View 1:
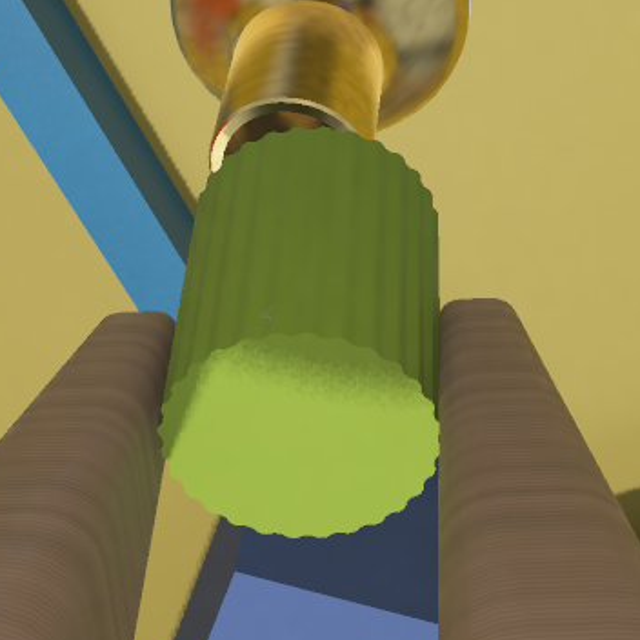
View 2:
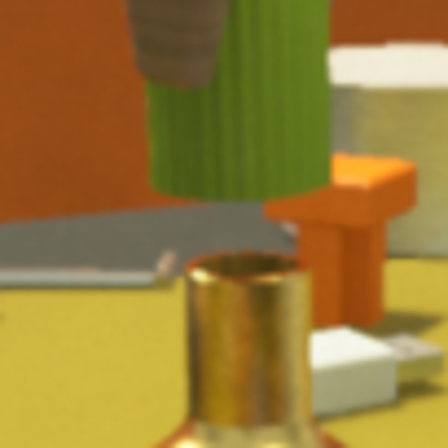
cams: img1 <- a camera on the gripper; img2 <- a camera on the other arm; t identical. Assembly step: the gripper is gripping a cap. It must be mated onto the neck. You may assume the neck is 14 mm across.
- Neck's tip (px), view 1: (289, 167)
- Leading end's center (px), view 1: (317, 226)
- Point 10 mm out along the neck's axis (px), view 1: (275, 239)
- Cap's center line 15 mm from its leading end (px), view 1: (307, 352)
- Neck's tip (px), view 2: (247, 264)
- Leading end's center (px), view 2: (242, 181)
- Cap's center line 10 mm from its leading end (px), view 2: (238, 88)
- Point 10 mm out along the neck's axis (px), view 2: (246, 175)
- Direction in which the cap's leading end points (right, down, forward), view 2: [0.02, 0.97, 0.24]
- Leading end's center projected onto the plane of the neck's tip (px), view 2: (242, 272)
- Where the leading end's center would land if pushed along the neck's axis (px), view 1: (328, 154)

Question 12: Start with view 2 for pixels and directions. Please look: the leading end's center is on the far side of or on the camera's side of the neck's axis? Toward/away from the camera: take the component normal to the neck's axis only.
Camera's side

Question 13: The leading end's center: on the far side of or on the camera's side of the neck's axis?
Camera's side

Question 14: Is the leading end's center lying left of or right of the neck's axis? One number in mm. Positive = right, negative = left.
-0.5

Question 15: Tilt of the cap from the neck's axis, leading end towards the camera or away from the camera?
Away

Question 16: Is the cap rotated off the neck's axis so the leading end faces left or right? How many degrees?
1.5° right

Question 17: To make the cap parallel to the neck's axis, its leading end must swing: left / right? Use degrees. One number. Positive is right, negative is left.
-1.5
